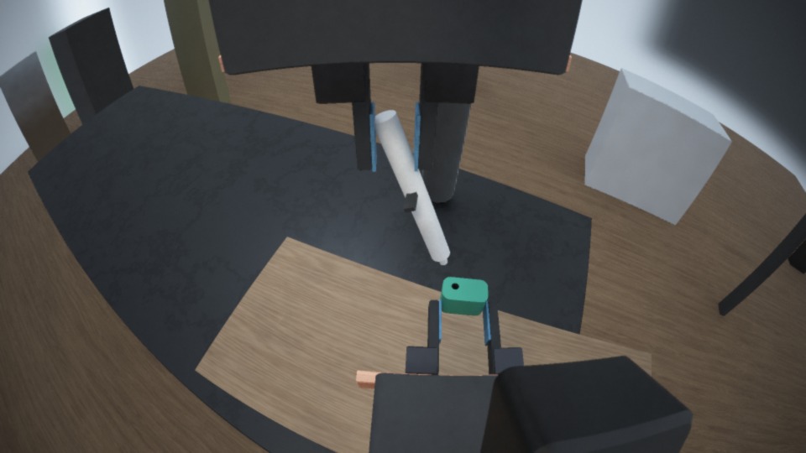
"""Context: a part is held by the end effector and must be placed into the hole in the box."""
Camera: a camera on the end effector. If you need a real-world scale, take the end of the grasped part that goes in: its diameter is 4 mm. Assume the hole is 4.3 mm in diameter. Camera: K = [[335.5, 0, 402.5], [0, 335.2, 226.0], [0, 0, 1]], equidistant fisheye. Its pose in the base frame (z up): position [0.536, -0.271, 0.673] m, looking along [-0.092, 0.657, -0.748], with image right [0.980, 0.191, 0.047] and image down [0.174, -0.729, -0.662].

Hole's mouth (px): x=455, y=286
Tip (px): x=443, y=262
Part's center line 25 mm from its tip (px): x=429, y=225
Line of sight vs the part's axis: 42.1 deg
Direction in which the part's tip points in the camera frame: [0.33, 0.69, 0.64]
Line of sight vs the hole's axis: 33.0 deg
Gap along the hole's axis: 22.8 mm
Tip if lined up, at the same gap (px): x=461, y=261
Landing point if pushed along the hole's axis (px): x=439, y=287
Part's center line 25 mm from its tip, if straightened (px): x=450, y=227
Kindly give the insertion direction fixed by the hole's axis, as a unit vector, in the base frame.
[0.03, 0.00, -1.00]
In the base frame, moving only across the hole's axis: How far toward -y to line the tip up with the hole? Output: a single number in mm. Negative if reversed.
-2.1
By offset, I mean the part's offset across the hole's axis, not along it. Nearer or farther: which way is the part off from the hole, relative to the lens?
Nearer
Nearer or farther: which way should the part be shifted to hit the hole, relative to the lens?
Farther
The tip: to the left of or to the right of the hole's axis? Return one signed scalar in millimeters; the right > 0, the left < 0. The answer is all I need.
-8.4
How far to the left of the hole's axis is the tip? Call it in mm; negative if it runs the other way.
+8.4
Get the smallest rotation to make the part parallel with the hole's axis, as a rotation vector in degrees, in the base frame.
[1, 21, 0]
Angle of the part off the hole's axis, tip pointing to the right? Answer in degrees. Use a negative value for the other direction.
+21.1
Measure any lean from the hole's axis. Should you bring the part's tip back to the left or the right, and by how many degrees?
The left, 21.1°
